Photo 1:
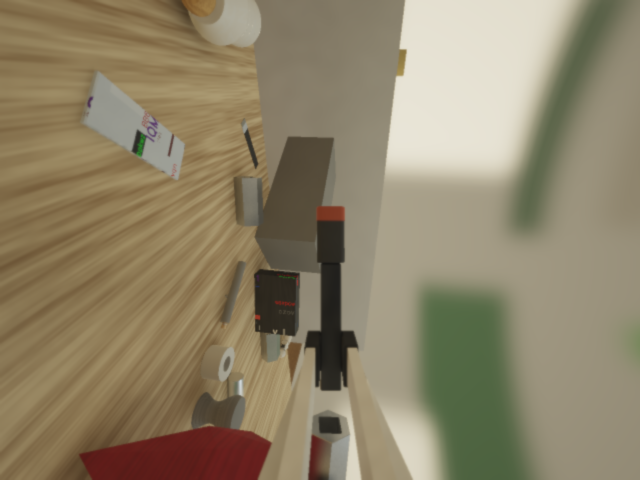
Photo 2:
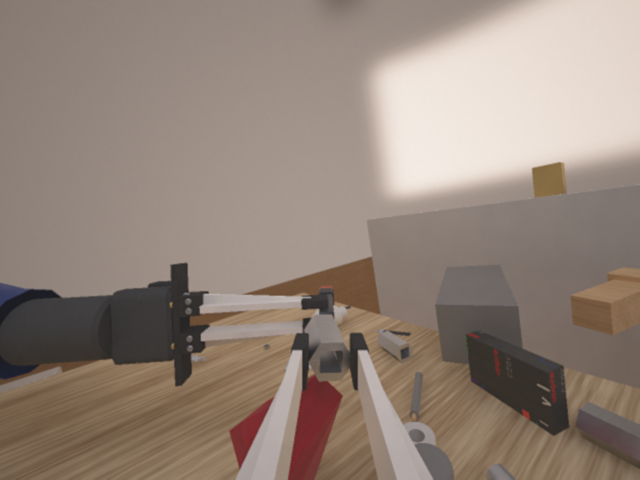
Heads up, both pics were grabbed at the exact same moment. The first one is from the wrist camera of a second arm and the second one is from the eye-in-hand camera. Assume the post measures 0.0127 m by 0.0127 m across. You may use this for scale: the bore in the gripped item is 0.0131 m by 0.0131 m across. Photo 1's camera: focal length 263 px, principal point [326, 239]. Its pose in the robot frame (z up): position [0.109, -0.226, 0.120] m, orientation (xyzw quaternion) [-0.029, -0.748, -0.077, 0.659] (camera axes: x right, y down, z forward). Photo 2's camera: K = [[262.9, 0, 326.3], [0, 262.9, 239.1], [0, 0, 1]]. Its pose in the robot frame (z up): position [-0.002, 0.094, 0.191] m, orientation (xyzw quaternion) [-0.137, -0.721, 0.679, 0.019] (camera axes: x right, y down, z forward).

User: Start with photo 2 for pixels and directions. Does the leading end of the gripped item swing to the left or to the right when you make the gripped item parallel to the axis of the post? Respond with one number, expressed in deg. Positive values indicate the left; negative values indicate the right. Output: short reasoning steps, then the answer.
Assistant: Leading end at [322, 329]
30 mm back along its center line: [327, 349]
If it were straight, that would be at [321, 345]
The difference has a component of 6.2 px to the right
At about 1.6 px/mm, that's 6.2 / 1.6 = 3.9 mm
Its tail end leans asin(3.9 / 30) = 7° that way, so its leading end points to the left
=> -7
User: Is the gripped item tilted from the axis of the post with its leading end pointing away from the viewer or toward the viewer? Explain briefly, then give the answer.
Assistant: Leading end at [322, 329]
30 mm back along its center line: [327, 349]
If it were straight, that would be at [321, 345]
The difference has a component of 4.0 px away from the viewer
At about 1.6 px/mm, that's 4.0 / 1.6 = 2.5 mm
Its tail end leans asin(2.5 / 30) = 5° that way, so its leading end points toward the viewer
=> Toward
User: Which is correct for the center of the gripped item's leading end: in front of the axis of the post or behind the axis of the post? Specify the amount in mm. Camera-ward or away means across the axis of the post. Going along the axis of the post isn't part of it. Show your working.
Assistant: Photo 2: leading end at [322, 329], post at [326, 320]
Photo 1: leading end at [329, 424], post at [330, 386]
Let g be the gap along the axis, d the offset away from photo 2's camera, and s the offset to the right in photo 2
s ≈ -3.7 mm
In photo 2 it looks 6.5 mm out along the axis: 0.28 g + 0.96 d + 0.03 s = 6.5
In photo 1 it looks 19.9 mm out along the axis: 0.9 g + 0.03 d - 0.43 s = 19.9
Solving: g = 20.3 mm, d = 1.0 mm
=> Behind, 1.0 mm
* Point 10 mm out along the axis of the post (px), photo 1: [330, 403]
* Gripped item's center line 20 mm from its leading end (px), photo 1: [326, 456]
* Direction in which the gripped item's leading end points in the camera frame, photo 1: [0.09, -0.99, -0.06]
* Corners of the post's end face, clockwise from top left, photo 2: [319, 313], [333, 313], [333, 326], [320, 327]
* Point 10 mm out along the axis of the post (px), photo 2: [326, 323]
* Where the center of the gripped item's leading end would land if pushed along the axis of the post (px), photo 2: [322, 321]
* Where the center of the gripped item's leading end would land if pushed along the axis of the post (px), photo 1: [329, 389]
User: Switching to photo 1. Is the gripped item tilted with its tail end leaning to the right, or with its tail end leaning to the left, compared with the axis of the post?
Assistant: Left
